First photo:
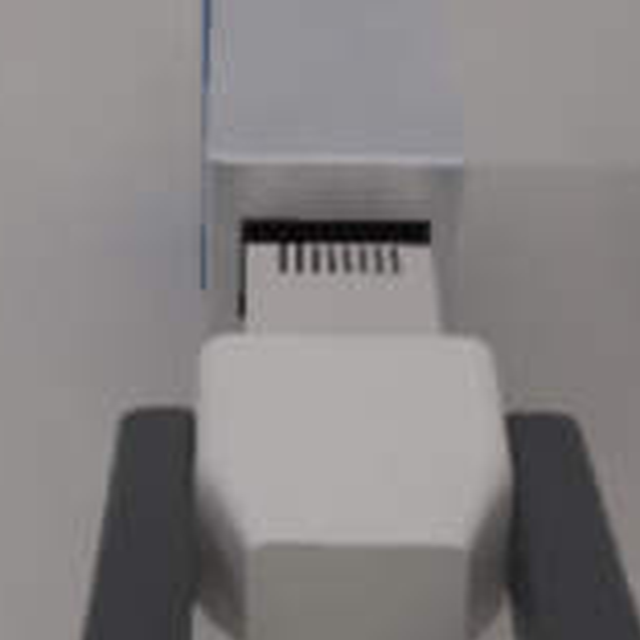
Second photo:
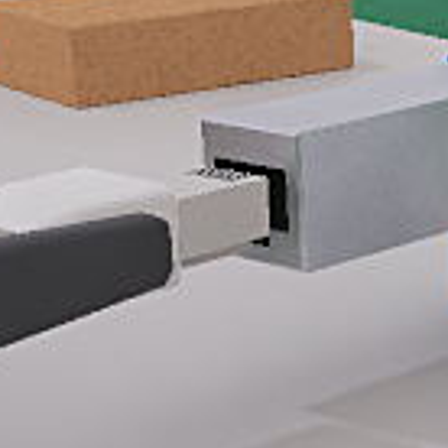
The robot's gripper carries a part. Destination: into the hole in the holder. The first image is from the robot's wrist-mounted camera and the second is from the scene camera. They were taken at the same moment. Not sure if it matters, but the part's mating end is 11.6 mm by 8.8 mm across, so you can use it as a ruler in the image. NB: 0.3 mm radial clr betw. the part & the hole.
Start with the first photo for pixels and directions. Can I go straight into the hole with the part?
Yes. It's lined up and straight, so guide it straight in.
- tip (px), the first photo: (336, 288)
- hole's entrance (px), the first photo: (334, 269)
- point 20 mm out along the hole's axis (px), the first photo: (344, 438)
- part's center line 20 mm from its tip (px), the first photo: (347, 462)
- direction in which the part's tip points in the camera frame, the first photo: [0.01, -0.35, 0.93]
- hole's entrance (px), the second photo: (250, 194)
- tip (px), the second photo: (235, 199)
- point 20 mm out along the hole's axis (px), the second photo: (112, 229)
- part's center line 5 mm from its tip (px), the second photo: (202, 207)
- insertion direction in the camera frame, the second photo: [0.68, -0.21, 0.70]
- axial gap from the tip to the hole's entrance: 2.4 mm
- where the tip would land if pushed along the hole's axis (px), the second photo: (251, 195)
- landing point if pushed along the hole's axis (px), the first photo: (335, 270)

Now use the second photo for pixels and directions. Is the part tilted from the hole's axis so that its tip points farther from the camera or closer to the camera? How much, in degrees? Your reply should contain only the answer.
0.0°

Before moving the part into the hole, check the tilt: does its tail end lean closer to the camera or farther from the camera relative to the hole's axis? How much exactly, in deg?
0.0°

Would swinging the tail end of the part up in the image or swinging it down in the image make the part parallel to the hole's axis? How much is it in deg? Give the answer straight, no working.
0.1° down
